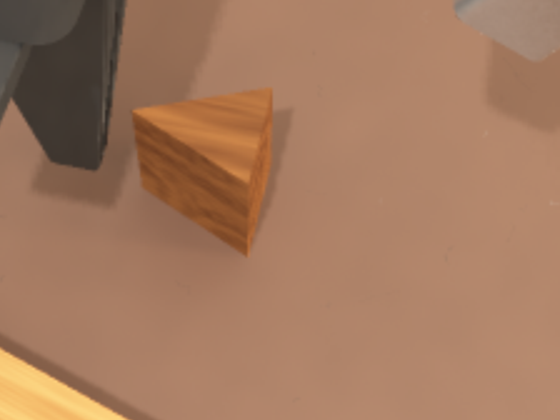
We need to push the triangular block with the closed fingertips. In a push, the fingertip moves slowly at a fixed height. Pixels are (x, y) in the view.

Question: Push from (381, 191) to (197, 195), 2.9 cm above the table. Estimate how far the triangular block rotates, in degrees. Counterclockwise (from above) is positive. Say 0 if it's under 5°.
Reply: -55

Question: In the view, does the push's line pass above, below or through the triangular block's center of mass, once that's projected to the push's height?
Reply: Below it

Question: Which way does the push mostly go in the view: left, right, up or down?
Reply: left
